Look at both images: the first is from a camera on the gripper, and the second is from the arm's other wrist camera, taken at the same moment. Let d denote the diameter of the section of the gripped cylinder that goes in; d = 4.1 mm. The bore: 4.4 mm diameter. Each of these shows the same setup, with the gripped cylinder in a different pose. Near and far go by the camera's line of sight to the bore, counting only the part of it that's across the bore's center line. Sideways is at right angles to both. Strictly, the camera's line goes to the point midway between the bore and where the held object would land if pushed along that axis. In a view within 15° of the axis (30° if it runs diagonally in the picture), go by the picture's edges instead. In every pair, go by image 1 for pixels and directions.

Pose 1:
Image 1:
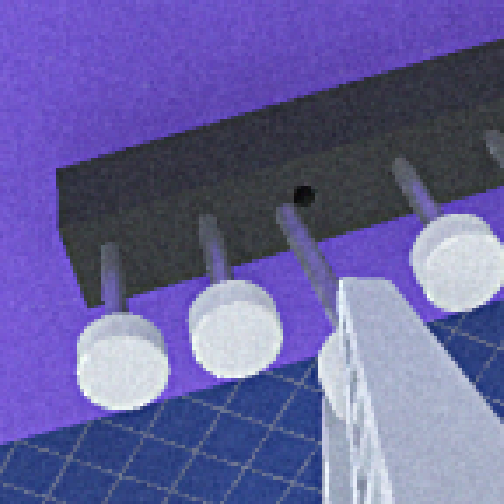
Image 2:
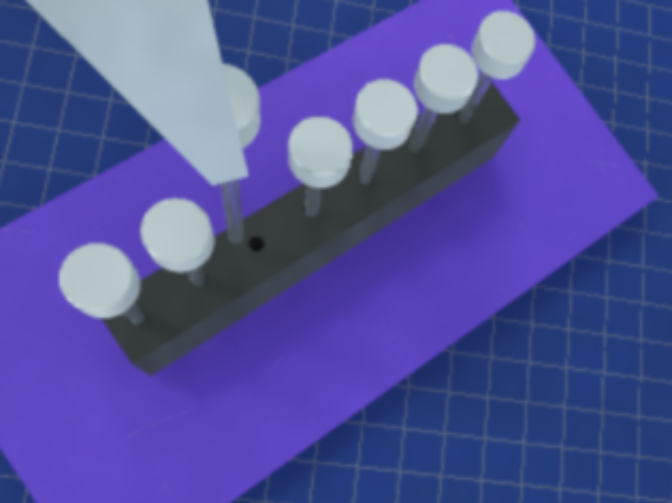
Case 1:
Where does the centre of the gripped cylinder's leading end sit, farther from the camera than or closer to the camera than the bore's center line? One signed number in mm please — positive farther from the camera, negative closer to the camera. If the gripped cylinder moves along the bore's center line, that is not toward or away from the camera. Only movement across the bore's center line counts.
-3

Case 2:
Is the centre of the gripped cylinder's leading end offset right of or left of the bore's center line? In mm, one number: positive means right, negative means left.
-4

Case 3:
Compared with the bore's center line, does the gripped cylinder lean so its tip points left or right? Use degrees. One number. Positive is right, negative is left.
-4

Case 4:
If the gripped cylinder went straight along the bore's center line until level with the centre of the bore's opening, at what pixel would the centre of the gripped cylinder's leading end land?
[278, 193]

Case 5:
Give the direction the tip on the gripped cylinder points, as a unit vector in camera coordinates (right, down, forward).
[-0.11, -0.36, 0.92]

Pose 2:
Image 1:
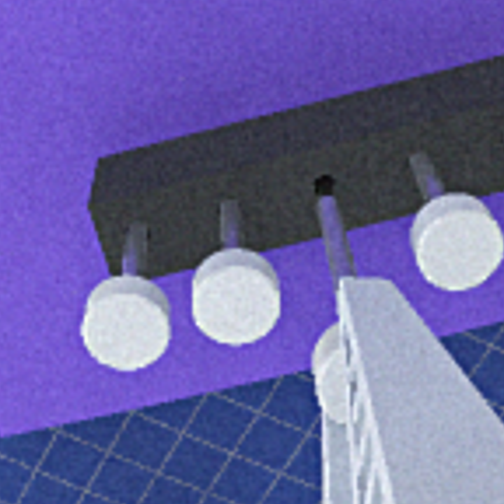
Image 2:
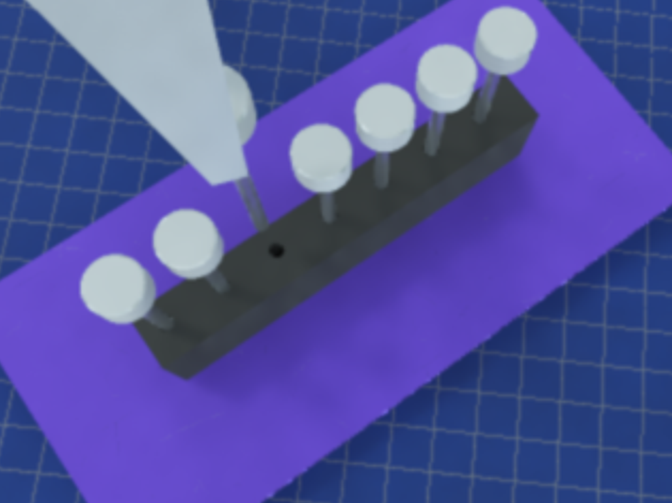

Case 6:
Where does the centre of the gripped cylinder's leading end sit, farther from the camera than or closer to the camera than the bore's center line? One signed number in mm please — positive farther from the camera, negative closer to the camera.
-3

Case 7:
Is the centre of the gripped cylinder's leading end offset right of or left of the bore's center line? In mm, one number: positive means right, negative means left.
-1

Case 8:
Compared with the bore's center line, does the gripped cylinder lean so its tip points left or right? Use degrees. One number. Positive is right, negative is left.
0

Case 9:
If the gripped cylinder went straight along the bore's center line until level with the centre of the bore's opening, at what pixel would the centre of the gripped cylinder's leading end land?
[319, 173]

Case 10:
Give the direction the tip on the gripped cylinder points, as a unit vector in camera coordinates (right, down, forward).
[0.04, -0.39, 0.92]

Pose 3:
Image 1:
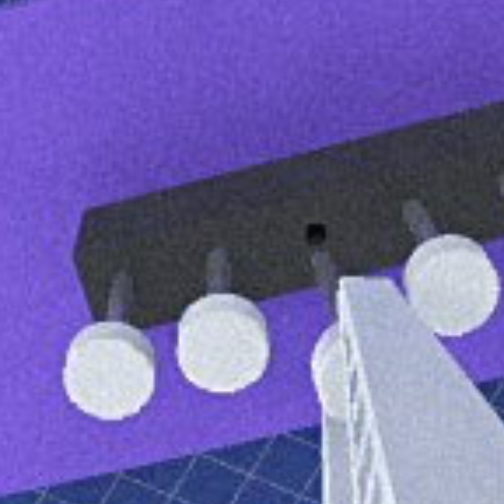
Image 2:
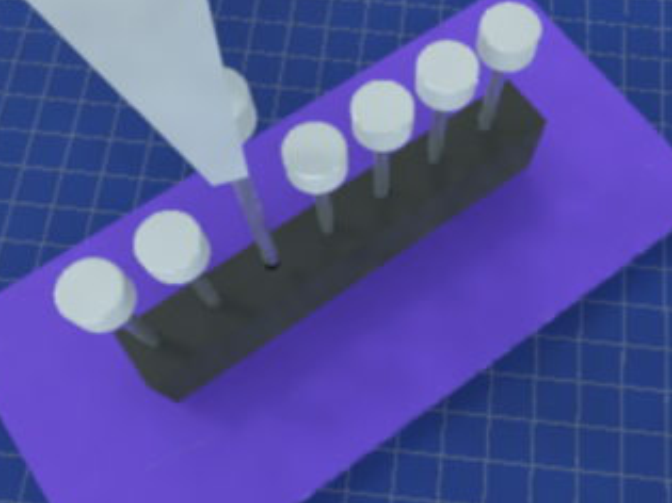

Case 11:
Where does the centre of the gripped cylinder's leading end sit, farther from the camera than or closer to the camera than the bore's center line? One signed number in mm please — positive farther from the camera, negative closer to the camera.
+2

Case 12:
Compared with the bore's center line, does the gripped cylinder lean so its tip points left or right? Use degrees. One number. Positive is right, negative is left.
-2

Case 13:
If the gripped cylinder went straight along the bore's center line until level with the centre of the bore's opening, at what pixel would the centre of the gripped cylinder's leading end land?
[318, 246]

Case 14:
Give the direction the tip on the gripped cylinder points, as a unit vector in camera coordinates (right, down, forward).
[0.03, -0.21, 0.98]

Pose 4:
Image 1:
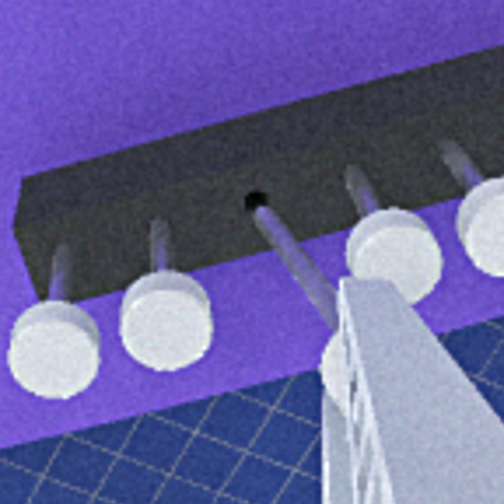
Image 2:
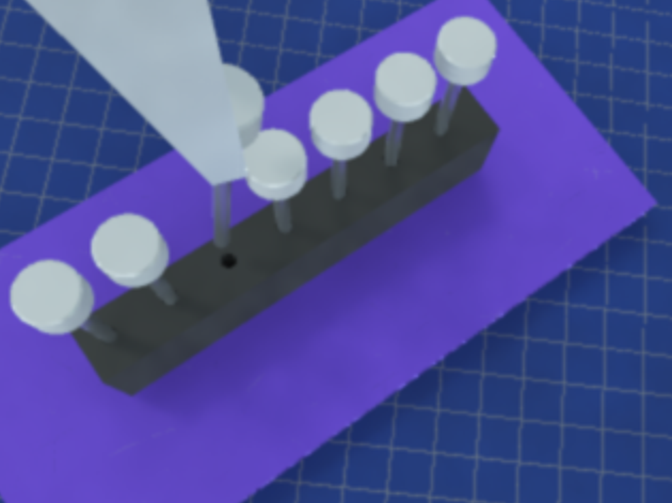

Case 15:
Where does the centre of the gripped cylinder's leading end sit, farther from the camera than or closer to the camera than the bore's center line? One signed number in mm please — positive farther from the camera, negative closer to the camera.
-2

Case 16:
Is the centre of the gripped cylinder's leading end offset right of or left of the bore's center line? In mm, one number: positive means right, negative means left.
+1

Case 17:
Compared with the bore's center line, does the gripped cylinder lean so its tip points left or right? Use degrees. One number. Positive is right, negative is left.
-10

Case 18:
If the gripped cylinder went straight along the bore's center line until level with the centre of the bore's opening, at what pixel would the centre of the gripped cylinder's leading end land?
[257, 193]

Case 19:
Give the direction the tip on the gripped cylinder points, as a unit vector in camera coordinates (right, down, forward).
[-0.19, -0.36, 0.91]

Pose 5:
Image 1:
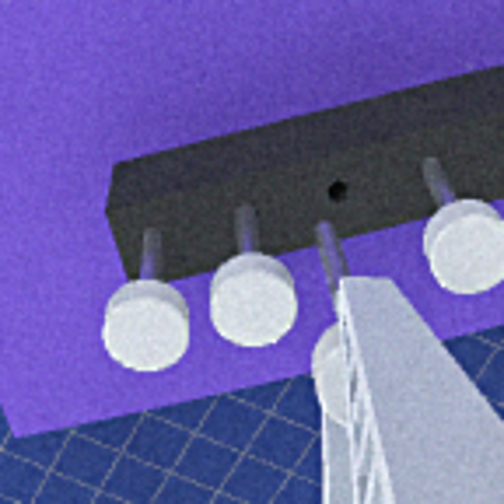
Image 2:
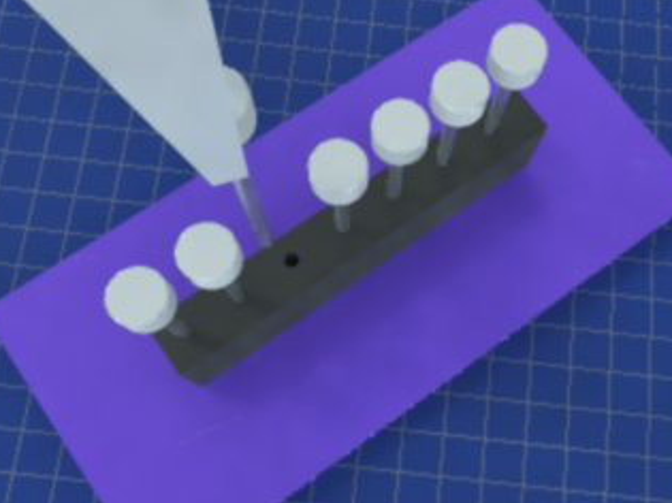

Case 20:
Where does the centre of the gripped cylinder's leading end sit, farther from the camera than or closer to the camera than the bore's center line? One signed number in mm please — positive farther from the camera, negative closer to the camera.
-2

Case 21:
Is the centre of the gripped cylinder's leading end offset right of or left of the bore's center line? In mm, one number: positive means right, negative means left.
-4

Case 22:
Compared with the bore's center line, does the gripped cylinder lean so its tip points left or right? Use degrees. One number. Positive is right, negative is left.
-2

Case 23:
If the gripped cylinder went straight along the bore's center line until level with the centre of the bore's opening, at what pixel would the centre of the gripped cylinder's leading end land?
[315, 189]

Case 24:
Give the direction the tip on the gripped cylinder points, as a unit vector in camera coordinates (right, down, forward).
[0.04, -0.31, 0.95]
